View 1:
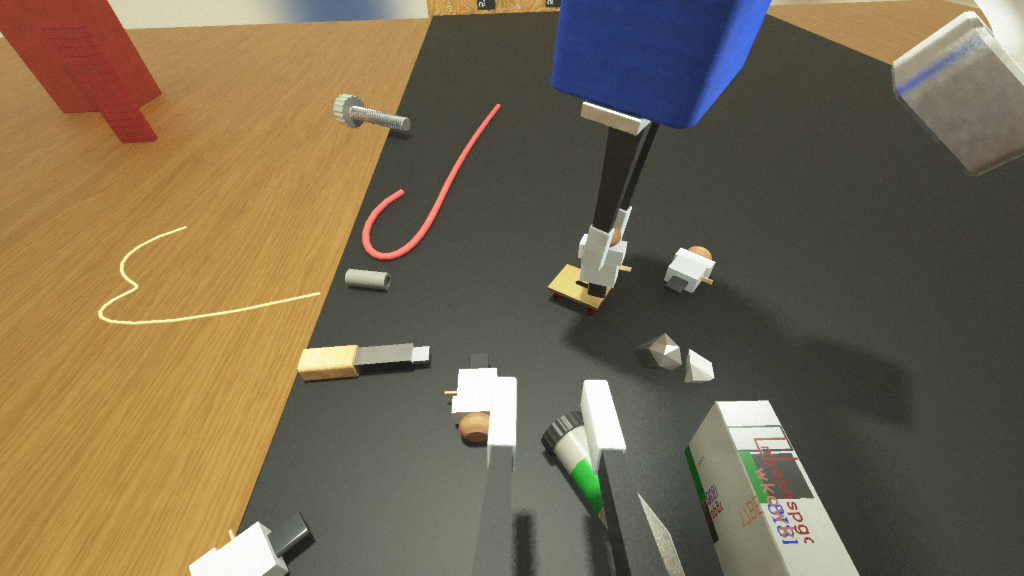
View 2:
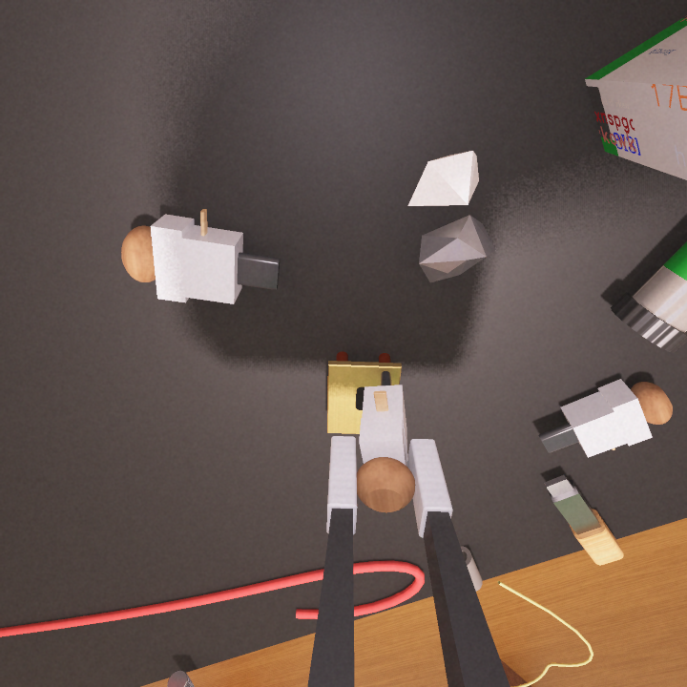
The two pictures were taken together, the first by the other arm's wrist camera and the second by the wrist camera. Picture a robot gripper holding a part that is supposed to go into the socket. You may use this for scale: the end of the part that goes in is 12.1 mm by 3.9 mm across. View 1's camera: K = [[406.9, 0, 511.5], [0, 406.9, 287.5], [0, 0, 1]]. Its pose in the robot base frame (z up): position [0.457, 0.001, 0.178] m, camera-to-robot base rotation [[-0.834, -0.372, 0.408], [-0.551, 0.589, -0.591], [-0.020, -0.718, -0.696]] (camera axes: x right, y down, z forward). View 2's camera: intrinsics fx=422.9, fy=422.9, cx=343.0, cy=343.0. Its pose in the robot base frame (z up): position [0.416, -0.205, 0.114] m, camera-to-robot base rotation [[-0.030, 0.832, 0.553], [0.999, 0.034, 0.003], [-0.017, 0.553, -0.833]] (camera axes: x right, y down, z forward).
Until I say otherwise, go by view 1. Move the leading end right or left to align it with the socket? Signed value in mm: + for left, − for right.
9.1

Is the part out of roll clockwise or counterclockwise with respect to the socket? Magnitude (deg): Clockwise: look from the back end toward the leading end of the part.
counterclockwise, 10.8 deg

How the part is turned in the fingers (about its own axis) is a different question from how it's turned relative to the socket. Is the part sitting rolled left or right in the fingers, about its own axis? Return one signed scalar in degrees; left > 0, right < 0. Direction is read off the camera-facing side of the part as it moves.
-10.9

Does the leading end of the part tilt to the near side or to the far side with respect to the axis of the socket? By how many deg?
near side, 5.2 deg

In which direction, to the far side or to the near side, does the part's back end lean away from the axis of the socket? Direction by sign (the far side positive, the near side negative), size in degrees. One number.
5.2

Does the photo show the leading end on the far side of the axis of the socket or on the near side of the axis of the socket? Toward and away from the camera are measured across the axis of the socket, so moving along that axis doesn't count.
near side
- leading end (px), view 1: (596, 295)
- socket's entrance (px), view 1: (584, 284)
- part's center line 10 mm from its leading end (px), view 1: (597, 283)
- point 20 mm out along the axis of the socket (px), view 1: (587, 263)
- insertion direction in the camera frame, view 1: [0.02, 0.72, 0.70]
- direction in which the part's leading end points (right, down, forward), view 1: [0.02, 0.78, 0.63]
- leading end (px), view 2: (386, 382)
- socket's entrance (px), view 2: (361, 398)
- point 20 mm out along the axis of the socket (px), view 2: (362, 434)
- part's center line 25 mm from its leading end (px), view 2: (385, 431)
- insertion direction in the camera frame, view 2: [0.02, -0.55, 0.83]
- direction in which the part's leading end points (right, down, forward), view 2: [0.10, -0.59, 0.80]
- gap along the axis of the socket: 4.6 mm
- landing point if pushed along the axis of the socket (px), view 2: (386, 375)
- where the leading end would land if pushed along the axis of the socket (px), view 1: (595, 299)
